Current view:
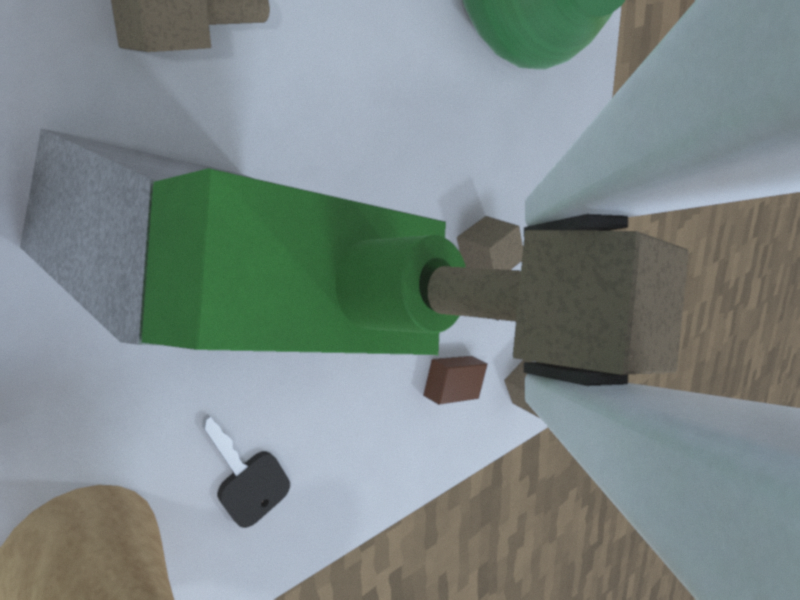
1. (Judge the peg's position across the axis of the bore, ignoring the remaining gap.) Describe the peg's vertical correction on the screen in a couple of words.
Move it up
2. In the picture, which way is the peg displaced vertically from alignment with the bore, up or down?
Down
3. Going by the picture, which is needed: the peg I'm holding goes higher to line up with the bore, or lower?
higher
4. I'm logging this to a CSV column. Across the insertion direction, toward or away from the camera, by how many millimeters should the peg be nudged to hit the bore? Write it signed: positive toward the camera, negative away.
-1
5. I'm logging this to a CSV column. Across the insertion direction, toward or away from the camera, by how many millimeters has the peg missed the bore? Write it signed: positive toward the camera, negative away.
1
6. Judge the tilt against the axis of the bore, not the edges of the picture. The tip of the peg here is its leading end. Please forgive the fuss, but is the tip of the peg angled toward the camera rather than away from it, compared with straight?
Yes
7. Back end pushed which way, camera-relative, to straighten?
Toward the camera.
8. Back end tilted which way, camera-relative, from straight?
Away from the camera.
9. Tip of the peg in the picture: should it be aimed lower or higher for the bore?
lower
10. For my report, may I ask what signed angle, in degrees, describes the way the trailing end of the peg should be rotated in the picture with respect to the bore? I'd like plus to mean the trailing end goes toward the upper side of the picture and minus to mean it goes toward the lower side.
+3°
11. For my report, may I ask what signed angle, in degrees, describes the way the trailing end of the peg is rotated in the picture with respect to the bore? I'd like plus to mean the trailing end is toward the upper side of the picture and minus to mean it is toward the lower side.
-3°
